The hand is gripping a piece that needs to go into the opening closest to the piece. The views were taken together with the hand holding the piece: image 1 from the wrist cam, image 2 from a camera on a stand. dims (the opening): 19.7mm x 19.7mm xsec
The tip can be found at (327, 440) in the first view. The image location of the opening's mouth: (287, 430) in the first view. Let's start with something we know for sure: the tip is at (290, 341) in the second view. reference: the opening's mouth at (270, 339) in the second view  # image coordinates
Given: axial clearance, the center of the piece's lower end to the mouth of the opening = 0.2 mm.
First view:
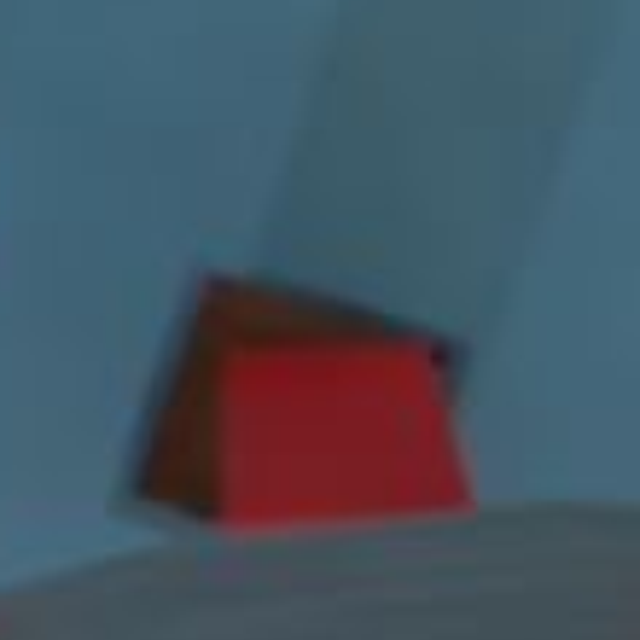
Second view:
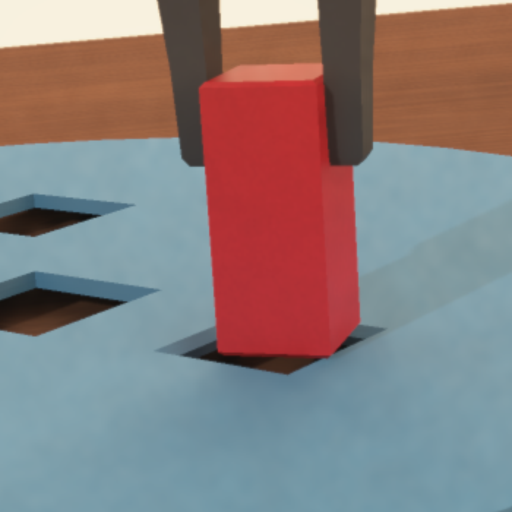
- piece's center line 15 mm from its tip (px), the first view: (335, 510)
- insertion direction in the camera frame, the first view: [-0.02, -0.42, 0.91]
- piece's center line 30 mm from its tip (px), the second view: (277, 121)
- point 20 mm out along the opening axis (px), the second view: (261, 196)
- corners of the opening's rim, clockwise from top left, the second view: (169, 349), (258, 313), (371, 330), (285, 369)
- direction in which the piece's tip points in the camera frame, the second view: [0.08, 0.96, 0.27]
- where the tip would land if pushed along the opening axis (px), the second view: (290, 342)
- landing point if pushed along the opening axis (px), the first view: (327, 439)
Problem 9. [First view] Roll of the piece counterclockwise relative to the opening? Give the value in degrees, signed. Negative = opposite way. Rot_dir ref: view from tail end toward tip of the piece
20
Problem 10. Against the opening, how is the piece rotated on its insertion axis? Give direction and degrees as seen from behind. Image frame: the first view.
Anticlockwise 20°
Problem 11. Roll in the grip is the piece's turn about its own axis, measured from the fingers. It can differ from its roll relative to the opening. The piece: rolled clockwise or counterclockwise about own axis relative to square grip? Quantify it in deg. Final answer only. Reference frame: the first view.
0°
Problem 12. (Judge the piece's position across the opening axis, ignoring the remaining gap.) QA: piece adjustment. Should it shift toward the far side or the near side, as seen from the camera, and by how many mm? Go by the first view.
Near side, 1 mm
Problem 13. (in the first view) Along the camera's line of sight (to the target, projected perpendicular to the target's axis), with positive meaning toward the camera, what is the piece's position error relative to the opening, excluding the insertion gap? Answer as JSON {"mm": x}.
{"mm": -1}
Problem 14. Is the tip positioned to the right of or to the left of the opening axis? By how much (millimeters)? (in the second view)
right, 3 mm
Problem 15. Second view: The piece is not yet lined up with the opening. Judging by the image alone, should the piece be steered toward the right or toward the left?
Toward the left
